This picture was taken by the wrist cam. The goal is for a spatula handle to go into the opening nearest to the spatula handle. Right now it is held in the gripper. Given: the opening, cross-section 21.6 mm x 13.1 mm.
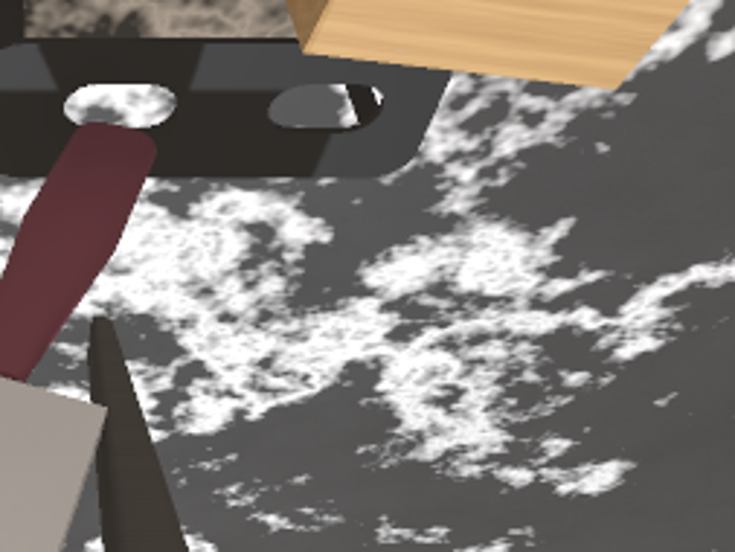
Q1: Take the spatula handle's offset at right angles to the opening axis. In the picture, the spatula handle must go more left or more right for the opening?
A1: More right

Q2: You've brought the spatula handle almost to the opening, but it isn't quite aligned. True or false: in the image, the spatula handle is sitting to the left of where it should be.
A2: True

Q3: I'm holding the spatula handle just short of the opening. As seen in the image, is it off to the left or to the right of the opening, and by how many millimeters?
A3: To the left, 0.8 mm

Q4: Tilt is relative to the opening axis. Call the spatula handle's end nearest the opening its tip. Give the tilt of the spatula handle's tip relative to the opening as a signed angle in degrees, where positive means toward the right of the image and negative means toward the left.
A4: +16°

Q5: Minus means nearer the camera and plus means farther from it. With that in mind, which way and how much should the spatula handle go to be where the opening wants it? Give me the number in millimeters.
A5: -5.0 mm

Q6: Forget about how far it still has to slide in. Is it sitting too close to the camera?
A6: No

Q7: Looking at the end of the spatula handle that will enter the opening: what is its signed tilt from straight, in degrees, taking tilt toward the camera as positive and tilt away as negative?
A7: -23°

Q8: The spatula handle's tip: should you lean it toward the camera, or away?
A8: toward

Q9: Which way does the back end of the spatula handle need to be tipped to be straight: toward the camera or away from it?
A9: The back end needs to be tipped away from the camera.
